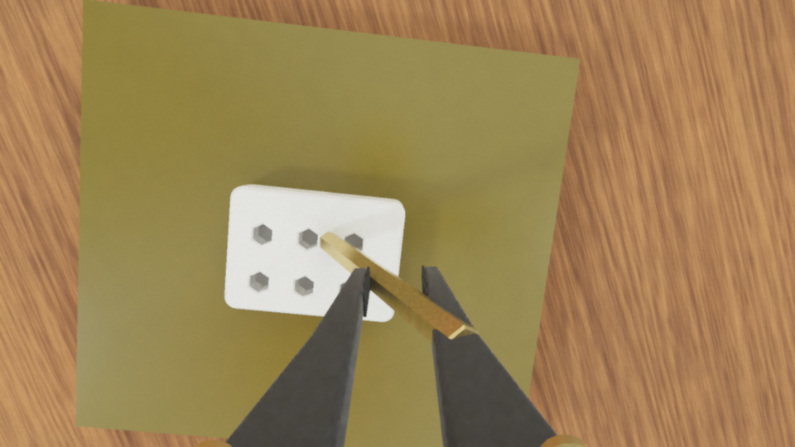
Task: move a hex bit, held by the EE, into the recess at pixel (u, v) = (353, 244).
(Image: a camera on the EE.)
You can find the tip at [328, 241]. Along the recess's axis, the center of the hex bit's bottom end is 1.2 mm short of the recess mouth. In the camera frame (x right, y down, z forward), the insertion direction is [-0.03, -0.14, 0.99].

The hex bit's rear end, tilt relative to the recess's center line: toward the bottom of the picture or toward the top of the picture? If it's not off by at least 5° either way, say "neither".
neither
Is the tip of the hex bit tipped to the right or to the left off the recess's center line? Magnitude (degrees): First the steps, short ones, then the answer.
Tip at [328, 241]
50 mm back along its center line: [387, 286]
If it were straight, that would be at [304, 280]
The difference has a component of 82.0 px to the right
At about 4.43 px/mm, that's 82.0 / 4.43 = 18.5 mm
Its rear end leans asin(18.5 / 50) = 22° that way, so its tip points to the left
So: 22° left
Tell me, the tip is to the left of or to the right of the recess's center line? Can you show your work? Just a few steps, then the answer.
Tip at [328, 241], recess at [353, 244]
Gap along the axis ≈ 1.2 mm
Pushed straight in, it lands at [329, 240]
Its miss has a component of 24.1 px to the left
Scale that way ≈ 3.09 px/mm
Offset = 24.1 / 3.09 = 7.8 mm
So: left
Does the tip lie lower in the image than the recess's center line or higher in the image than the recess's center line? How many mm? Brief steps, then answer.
Tip at [328, 241], recess at [353, 244]
Gap along the axis ≈ 1.2 mm
Pushed straight in, it lands at [329, 240]
Its miss has a component of 3.8 px toward the top of the picture
Scale that way ≈ 3.03 px/mm
Offset = 3.8 / 3.03 = 1.3 mm
So: 1.3 mm higher
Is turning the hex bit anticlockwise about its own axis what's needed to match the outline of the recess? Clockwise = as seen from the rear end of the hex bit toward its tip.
no
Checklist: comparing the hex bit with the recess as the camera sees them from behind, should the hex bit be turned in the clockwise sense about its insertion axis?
Yes
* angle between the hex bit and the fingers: 24°
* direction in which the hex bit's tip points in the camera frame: [-0.40, -0.18, 0.90]
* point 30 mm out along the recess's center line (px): [346, 264]
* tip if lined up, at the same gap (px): [353, 244]
